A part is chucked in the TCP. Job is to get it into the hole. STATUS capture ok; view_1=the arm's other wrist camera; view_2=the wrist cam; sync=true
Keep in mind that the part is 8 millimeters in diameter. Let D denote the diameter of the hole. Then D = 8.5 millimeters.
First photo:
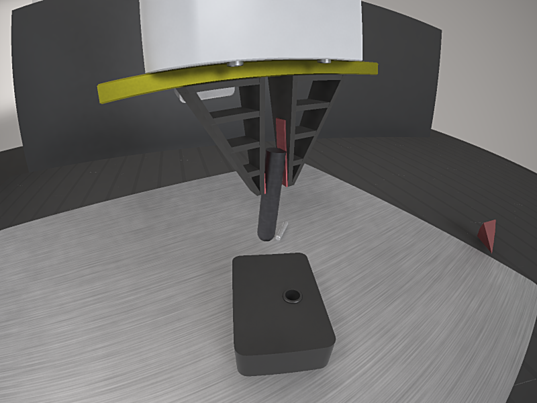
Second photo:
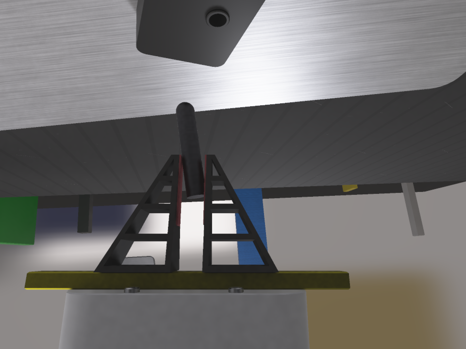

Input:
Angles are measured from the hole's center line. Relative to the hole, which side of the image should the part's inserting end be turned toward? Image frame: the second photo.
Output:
Right
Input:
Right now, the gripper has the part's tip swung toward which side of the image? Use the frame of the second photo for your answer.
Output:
Left
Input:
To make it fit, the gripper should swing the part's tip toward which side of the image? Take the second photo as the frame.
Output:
Right
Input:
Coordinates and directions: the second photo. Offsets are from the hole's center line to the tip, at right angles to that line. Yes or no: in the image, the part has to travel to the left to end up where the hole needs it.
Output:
No
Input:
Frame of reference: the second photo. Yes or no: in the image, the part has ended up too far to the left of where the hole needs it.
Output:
Yes
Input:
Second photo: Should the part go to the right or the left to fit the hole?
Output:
It should go to the right.
